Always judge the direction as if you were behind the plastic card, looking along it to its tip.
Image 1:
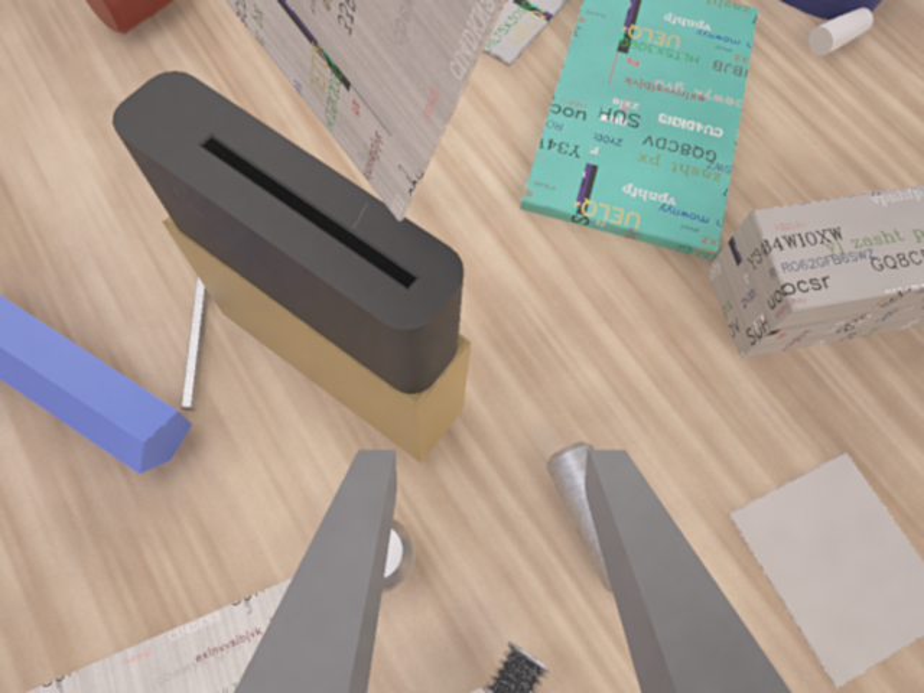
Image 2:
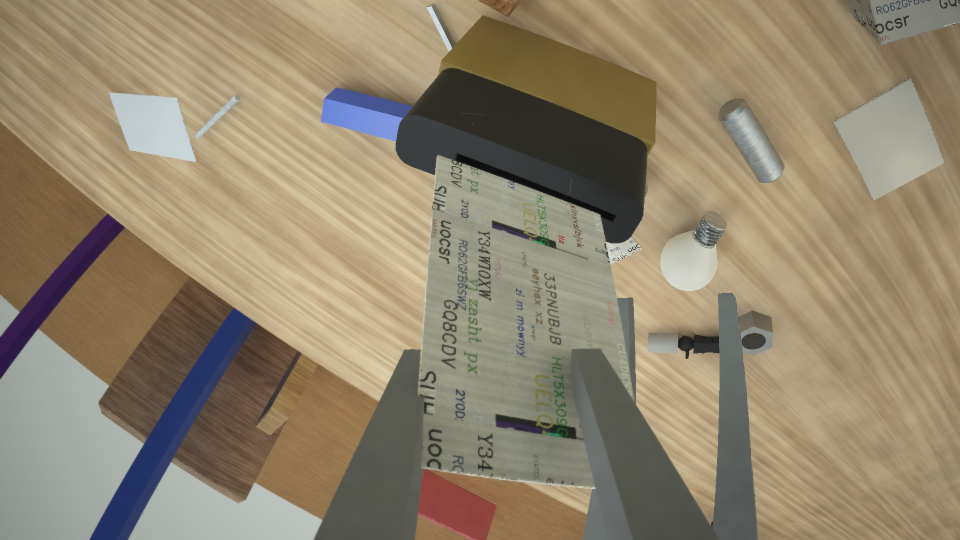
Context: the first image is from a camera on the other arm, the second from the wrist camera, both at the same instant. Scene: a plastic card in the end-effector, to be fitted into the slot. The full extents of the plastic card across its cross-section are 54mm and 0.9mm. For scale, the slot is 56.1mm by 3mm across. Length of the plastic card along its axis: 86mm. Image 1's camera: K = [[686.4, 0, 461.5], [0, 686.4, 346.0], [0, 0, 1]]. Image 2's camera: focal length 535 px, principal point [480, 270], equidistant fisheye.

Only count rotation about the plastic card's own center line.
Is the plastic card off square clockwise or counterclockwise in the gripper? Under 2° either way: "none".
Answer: Clockwise
